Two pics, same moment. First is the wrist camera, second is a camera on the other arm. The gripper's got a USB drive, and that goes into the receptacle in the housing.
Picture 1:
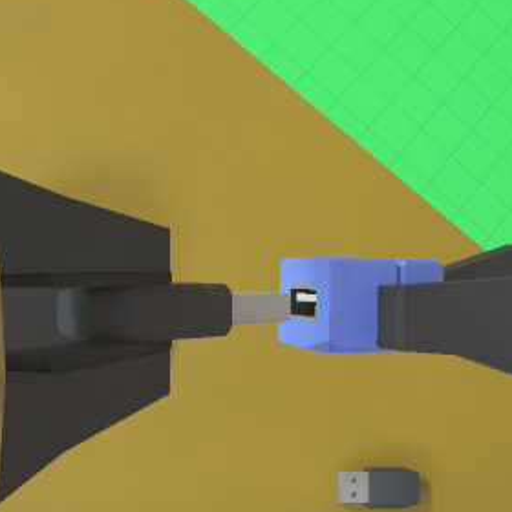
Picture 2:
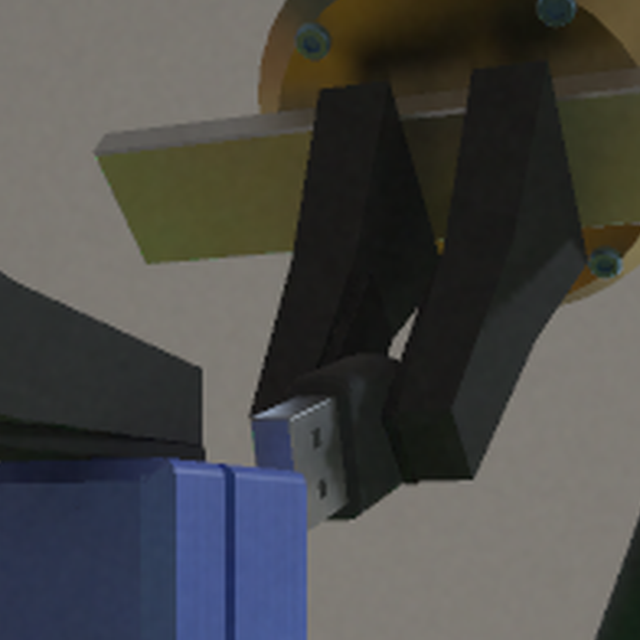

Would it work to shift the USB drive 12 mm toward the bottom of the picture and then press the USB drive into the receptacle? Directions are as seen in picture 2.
Not yet. Swing the USB drive's back end 16° toward the bottom of the picture, pivoting on its tip. Then make that move, and slide it straight in.
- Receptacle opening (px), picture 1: [302, 302]
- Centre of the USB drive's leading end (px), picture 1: [268, 305]
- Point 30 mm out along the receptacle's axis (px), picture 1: [141, 301]
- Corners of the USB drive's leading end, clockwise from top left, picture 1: [248, 291], [290, 293], [290, 321], [248, 317]
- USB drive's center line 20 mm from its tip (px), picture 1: [161, 310]
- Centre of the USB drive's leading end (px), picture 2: [276, 477]
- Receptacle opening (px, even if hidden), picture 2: [223, 606]
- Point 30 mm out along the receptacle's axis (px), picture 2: [355, 593]
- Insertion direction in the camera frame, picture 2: [-0.37, -0.01, -0.93]
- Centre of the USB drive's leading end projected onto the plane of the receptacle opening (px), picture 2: [220, 472]
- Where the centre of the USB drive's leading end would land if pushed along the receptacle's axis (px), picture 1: [329, 306]
